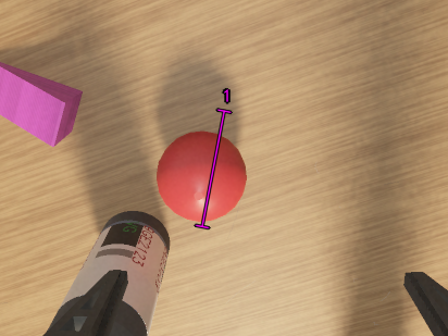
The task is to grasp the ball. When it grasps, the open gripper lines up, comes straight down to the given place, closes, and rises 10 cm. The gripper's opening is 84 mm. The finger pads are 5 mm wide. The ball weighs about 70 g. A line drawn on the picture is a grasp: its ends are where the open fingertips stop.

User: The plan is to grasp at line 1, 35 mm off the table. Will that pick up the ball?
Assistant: Yes.
